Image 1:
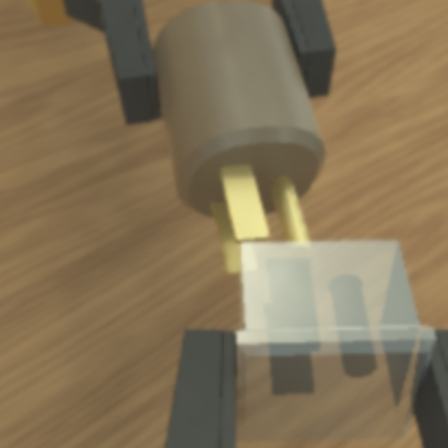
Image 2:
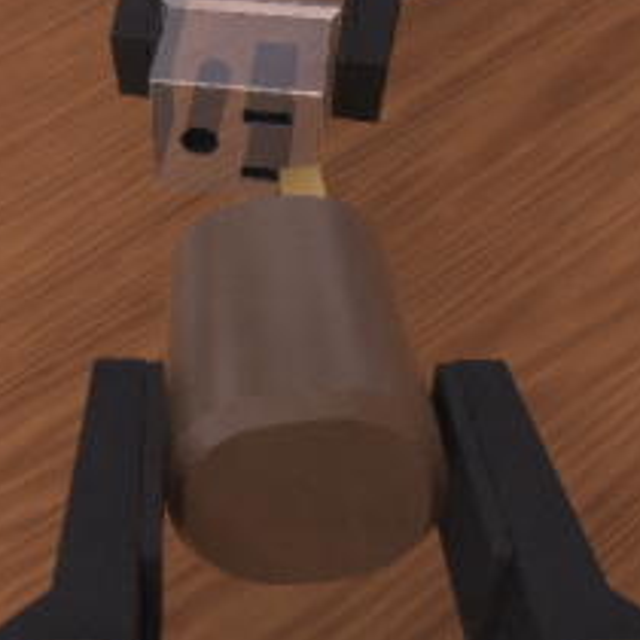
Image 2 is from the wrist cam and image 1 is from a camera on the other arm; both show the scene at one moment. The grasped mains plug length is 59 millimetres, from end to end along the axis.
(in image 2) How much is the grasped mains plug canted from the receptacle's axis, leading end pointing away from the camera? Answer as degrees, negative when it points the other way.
14
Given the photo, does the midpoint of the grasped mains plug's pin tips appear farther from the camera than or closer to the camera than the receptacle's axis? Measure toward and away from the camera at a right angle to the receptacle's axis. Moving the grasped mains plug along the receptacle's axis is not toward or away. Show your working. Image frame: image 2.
Image 2: leading end at [269, 206], receptacle at [234, 145]
Image 1: leading end at [272, 256], receptacle at [314, 286]
Let g be the gap along the axis, d the offset away from image 2's camera, and s the offset to the right in image 2
s ≈ 7.2 mm
In image 2 it looks 8.6 mm out along the axis: 0.7 g + 0.71 d - 0.02 s = 8.6
In image 1 it looks 6.9 mm out along the axis: 0.77 g - 0.63 d + 0.04 s = 6.9
Solving: g = 10.3 mm, d = 2.1 mm
Final answer: Farther
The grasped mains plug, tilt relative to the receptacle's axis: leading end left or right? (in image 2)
Left
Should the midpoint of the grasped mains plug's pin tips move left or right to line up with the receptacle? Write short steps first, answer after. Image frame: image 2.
Leading end at [269, 206], receptacle at [234, 145]
Gap along the axis ≈ 10.4 mm
Pushed straight in, it lands at [276, 161]
Its miss has a component of 43.5 px right
Scale that way ≈ 6.07 px/mm
Offset = 43.5 / 6.07 = 7.2 mm
Final answer: Left
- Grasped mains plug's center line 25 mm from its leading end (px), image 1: [246, 156]
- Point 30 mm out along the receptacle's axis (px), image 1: [298, 178]
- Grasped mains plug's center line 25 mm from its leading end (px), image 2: [282, 309]
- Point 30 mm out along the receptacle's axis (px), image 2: [208, 287]
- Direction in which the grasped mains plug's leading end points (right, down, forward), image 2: [-0.01, -0.53, 0.85]
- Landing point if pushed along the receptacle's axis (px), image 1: [276, 296]
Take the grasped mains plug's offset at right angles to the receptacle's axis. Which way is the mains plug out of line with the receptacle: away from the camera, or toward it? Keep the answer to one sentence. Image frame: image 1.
It is out of line away from the camera.
